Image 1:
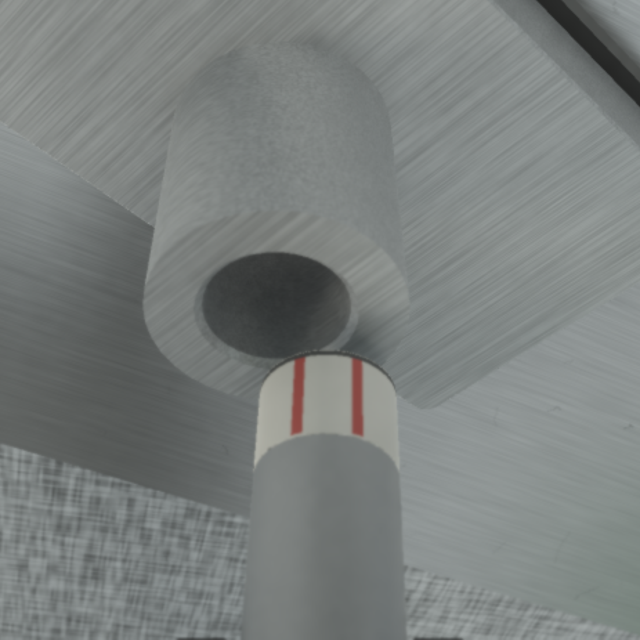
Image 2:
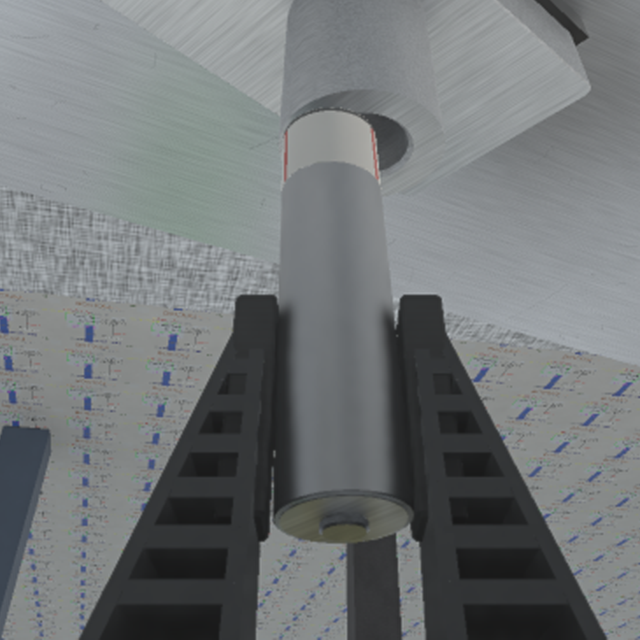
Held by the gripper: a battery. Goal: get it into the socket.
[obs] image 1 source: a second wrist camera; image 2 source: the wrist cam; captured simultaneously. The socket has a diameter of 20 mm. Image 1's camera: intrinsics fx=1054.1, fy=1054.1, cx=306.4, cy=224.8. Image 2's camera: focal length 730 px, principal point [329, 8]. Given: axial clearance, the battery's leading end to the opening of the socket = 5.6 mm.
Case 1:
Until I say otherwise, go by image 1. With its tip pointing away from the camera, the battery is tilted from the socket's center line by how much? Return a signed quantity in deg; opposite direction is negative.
-1

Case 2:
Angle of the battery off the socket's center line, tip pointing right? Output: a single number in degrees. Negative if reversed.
+2

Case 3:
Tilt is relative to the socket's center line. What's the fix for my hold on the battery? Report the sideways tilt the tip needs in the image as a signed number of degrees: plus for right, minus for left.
-2°

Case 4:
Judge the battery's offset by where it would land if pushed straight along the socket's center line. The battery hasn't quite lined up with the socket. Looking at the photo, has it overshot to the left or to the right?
It has overshot to the right.

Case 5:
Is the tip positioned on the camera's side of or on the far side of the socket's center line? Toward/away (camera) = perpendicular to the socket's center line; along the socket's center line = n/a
far side

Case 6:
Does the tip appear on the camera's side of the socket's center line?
no

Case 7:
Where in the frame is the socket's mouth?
[276, 313]

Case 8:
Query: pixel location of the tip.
[328, 393]

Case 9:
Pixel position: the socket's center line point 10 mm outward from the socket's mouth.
[274, 369]

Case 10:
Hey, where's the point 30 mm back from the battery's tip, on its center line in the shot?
[324, 599]

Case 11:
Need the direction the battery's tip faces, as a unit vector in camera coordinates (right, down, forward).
[0.03, -0.66, 0.75]

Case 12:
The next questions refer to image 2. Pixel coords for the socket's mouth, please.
[361, 148]

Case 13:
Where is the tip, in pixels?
[329, 138]

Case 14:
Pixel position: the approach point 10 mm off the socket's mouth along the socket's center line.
[363, 186]

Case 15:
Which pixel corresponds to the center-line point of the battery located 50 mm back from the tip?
[339, 399]

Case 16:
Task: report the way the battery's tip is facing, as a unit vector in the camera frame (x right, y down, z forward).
[-0.03, -0.61, 0.79]

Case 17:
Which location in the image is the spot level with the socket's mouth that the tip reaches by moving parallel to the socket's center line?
[329, 117]

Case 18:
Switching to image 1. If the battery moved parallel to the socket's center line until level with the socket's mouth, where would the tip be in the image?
[327, 362]

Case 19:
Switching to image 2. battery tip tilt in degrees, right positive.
-2
